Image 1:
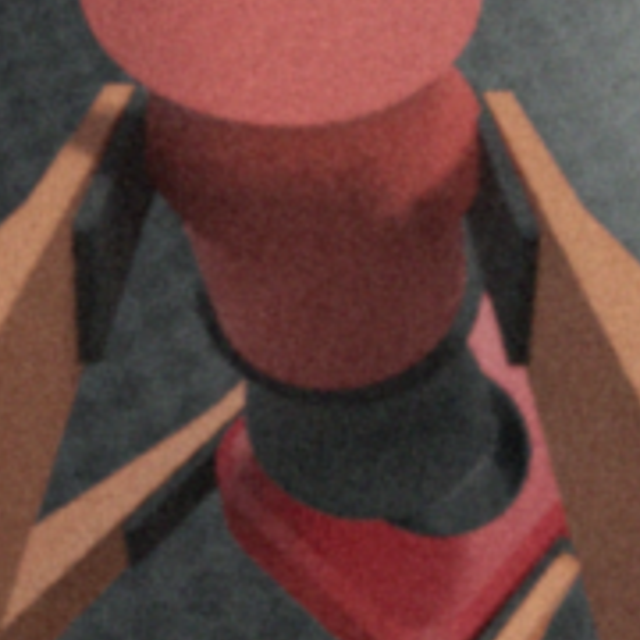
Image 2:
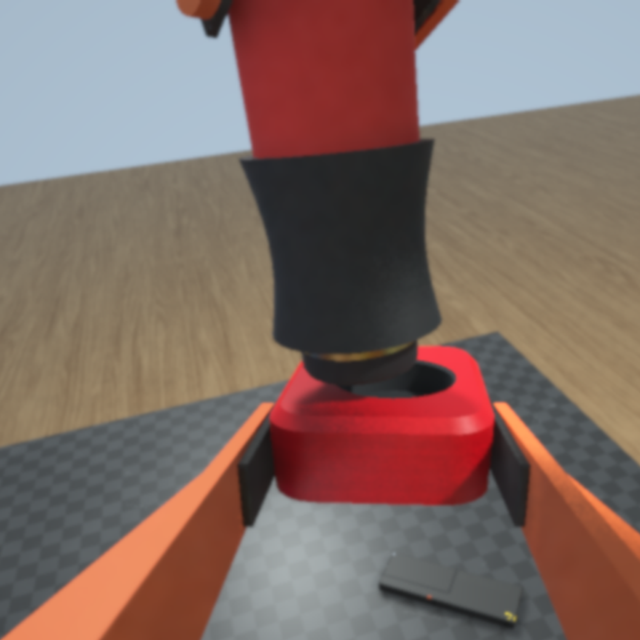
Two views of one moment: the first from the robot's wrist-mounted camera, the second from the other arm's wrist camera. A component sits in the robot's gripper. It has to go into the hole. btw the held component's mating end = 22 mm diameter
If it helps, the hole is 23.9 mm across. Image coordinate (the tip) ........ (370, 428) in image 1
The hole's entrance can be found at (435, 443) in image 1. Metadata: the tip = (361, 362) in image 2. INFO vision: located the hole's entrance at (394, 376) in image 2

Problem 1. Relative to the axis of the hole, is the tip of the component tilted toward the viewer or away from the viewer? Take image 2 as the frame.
away
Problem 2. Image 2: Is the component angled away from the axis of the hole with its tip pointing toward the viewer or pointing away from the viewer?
away
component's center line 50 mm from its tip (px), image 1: (323, 200)
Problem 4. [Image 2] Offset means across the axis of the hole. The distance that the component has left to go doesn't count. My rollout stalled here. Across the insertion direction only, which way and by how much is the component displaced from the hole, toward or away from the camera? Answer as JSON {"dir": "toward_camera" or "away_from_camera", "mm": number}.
{"dir": "toward_camera", "mm": 5.5}
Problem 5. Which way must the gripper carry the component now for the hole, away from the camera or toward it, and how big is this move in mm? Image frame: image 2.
Away from the camera, 5.5 mm.
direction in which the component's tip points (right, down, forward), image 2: [0.09, 0.87, 0.48]
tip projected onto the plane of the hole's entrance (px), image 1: (370, 444)
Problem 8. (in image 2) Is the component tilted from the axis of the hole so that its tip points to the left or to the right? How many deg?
right, 5 degrees
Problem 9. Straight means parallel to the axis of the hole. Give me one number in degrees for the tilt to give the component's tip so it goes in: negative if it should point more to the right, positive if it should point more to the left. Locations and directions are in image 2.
+5°
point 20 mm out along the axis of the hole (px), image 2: (394, 275)
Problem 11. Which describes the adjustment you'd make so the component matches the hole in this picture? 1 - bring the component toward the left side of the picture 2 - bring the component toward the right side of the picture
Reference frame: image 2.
2
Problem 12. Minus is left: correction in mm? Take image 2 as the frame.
6.5 mm
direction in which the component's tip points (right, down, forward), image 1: [0.10, 0.62, 0.78]
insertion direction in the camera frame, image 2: [0.00, 0.91, 0.42]
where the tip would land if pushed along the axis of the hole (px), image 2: (361, 385)
